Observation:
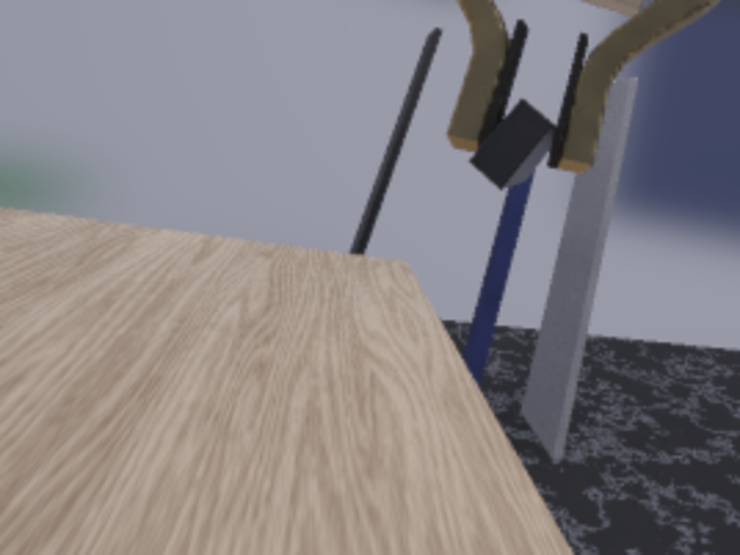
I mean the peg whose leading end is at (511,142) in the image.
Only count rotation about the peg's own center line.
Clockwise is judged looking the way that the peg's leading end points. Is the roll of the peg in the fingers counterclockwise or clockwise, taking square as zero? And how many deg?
Counterclockwise, 27°
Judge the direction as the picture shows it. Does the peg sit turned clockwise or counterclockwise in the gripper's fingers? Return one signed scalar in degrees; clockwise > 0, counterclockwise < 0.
27
